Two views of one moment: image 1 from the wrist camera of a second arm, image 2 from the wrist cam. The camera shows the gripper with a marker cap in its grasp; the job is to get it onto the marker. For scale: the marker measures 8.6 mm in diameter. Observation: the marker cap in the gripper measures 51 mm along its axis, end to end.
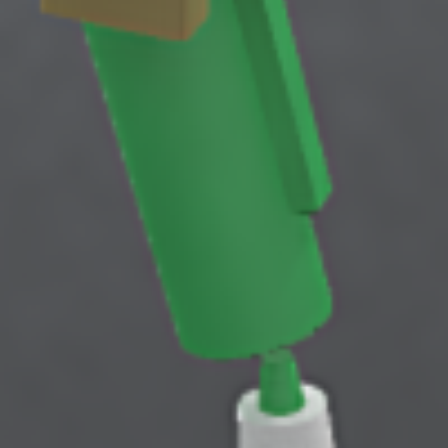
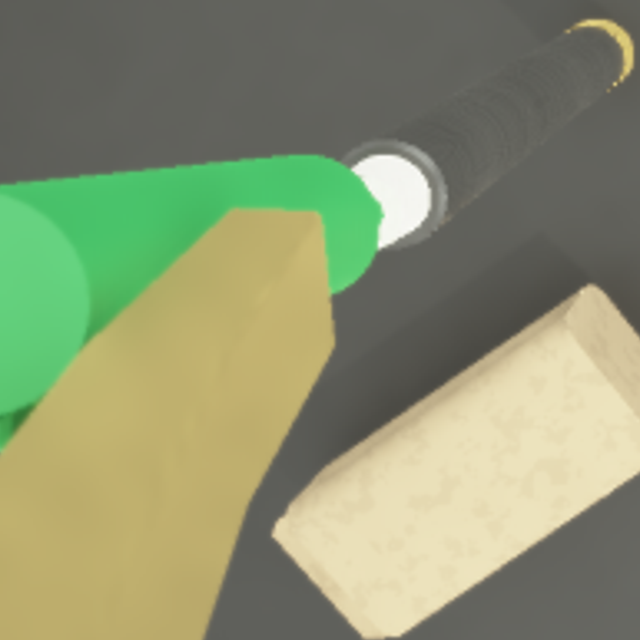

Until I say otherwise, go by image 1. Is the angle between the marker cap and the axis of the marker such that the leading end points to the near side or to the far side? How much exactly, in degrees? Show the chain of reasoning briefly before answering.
If it were straight, the marker cap would be seen about 63° from end-on
It's seen about 67° from end-on
Its tail end leans 67 - 63 = 4° to the far side, so its leading end points to the near side
Answer: Near side, 4°

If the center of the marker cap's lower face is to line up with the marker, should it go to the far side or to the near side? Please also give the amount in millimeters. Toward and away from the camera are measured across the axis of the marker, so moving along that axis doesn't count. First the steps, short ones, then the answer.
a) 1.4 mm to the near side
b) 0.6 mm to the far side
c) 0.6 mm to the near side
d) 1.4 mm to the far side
Image 1: leading end at (257, 324), marker at (276, 355)
Image 2: leading end at (306, 226), marker at (342, 226)
Let g be the gap along the axis, d the offset away from image 1's camera, and s the offset to the right in image 1
s ≈ -1.4 mm
In image 1 it looks 2.8 mm out along the axis: 0.88 g + 0.47 d = 2.8
In image 2 it looks 2.5 mm out along the axis: 0.42 g - 0.86 d + 0.29 s = 2.5
Solving: g = 4.0 mm, d = -1.4 mm
Answer: d

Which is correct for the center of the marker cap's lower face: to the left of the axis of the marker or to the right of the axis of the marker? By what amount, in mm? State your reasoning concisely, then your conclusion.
Leading end at (257, 324), marker at (276, 355)
Gap along the axis ≈ 3.9 mm
Pushed straight on, it lands at (261, 365)
Its miss has a component of 16.3 px left
Scale that way ≈ 11.59 px/mm
Offset = 16.3 / 11.59 = 1.4 mm
Answer: Left, 1.4 mm

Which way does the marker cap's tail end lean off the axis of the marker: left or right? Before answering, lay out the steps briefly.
Leading end at (257, 324)
20 mm back along its center line: (193, 103)
If it were straight, that would be at (232, 102)
The difference has a component of 39.0 px left
At about 12.52 px/mm, that's 39.0 / 12.52 = 3.1 mm
Its tail end leans asin(3.1 / 20) = 9° that way, so its leading end points right
Answer: Left
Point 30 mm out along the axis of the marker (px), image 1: (241, 22)
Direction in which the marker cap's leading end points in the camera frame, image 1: [0.18, 0.83, 0.52]
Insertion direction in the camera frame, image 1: [0.01, 0.83, 0.56]
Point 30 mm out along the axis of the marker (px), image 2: (191, 327)
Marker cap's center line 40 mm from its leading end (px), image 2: (68, 281)
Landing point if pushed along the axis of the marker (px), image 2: (322, 216)
